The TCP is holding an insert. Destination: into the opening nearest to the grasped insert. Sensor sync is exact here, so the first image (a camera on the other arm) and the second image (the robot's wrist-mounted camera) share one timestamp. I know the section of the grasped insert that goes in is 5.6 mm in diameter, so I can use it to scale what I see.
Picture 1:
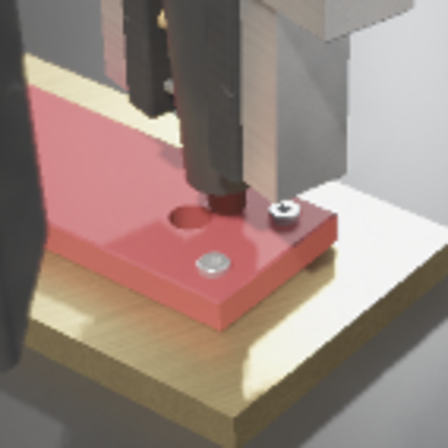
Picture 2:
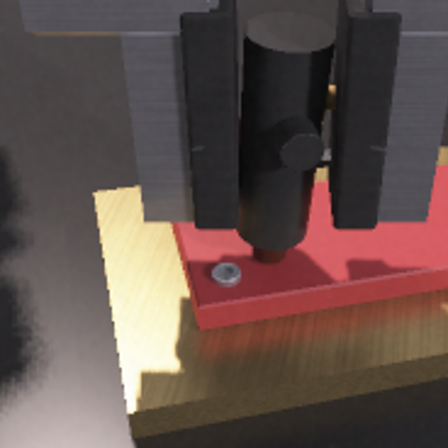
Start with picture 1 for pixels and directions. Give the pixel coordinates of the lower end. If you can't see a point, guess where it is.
(227, 205)

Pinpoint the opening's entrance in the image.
(190, 217)

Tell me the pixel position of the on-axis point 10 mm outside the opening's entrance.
(186, 158)

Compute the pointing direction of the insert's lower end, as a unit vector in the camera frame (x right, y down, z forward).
[0.03, 0.79, 0.61]

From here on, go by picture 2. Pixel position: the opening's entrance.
(278, 234)

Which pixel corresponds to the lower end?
(268, 253)

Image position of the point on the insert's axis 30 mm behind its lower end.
(284, 88)

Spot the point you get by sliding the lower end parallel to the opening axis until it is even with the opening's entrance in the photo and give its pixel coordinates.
(268, 256)

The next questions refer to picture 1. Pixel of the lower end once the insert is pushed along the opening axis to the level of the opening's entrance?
(227, 209)

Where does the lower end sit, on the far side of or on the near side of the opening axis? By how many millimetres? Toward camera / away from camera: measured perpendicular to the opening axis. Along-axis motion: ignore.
far side, 2 mm

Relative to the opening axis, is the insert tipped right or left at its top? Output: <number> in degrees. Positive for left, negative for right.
2

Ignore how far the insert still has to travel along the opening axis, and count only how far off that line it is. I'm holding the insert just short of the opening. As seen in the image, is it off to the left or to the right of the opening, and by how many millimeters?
To the right, 5 mm

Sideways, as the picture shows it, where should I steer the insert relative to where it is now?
Further left
